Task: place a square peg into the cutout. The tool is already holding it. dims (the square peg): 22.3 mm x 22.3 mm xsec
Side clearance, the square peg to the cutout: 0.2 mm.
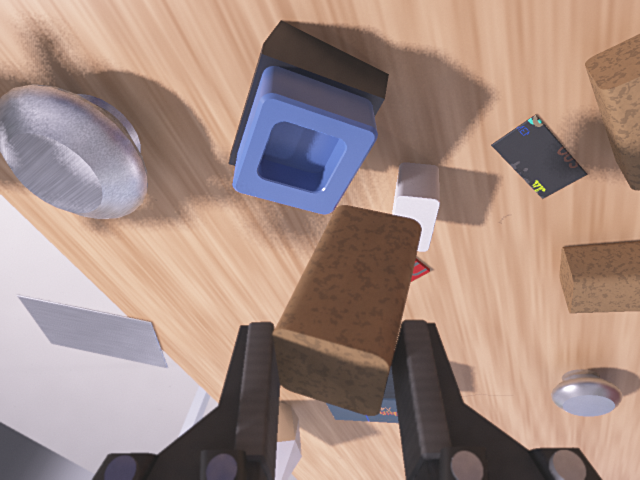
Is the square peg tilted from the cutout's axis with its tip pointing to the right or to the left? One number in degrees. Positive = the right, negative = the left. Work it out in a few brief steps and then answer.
Tip at (374, 245)
30 mm back along its center line: (342, 335)
If it were straight, that would be at (389, 351)
The difference has a component of 46.5 px to the left
At about 4.69 px/mm, that's 46.5 / 4.69 = 9.9 mm
Its back end leans asin(9.9 / 30) = 19° that way, so its tip points to the right
Answer: 19
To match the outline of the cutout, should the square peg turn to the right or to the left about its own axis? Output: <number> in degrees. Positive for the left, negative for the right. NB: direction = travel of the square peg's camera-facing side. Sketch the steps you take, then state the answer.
Across its tip, its midline runs from (333, 236) to (416, 254)
Matched to the cutout, that would run from (336, 224) to (410, 265)
So it's rolled about 23° to the left
Answer: -23
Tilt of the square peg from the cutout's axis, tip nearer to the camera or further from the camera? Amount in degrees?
Further, 9 deg
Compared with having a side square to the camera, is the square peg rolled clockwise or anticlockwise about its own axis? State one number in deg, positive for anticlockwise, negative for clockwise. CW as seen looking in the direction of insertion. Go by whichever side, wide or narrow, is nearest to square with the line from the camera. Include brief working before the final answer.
Across its tip, its midline runs from (333, 236) to (416, 254)
Square to the camera, that would run from (334, 231) to (415, 259)
So it's rolled about 9° anticlockwise
Answer: 9
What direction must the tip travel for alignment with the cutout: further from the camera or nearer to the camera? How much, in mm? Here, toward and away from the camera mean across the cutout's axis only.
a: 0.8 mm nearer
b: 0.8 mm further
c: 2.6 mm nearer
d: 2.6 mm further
c
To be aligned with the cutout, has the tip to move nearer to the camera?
Yes
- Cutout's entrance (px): (300, 160)
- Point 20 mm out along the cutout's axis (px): (300, 205)
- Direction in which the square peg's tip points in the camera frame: [0.32, -0.63, 0.71]
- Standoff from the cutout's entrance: 34.0 mm
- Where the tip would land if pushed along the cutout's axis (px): (362, 162)
